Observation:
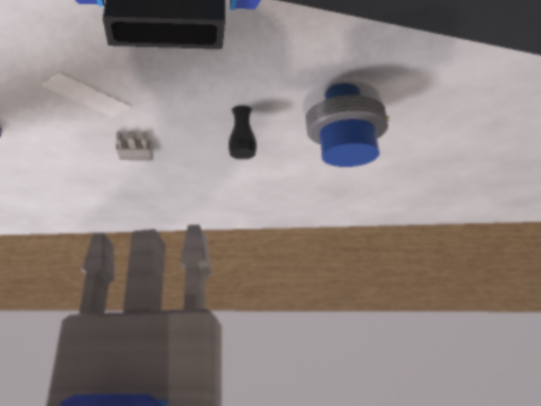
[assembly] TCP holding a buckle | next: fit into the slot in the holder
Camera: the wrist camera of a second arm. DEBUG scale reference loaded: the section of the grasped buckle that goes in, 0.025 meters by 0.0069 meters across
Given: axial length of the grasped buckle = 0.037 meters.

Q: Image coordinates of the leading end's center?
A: (149, 236)

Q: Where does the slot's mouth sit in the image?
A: (164, 33)

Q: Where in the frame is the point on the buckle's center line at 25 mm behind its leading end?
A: (136, 369)

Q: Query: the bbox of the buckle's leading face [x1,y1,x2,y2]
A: [91, 223, 207, 247]

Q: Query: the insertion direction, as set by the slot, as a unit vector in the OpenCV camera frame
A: [0.04, -0.86, 0.51]

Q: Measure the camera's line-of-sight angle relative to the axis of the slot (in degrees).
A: 52.2°

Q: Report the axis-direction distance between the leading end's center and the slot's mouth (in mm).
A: 51.8 mm

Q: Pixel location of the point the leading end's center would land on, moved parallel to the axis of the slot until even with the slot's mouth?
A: (164, 33)

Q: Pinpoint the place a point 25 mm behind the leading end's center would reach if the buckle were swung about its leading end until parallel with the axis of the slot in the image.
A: (139, 373)

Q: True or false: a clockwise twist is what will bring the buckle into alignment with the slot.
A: True

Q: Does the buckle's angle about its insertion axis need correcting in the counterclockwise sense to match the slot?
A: No.

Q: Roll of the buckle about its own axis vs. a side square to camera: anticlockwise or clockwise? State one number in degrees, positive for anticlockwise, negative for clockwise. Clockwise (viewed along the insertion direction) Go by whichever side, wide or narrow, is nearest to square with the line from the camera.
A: 20.2

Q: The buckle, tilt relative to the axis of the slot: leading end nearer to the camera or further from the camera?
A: Further

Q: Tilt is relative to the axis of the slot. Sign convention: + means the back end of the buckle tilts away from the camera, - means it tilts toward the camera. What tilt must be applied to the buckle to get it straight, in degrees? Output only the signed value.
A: +9.0
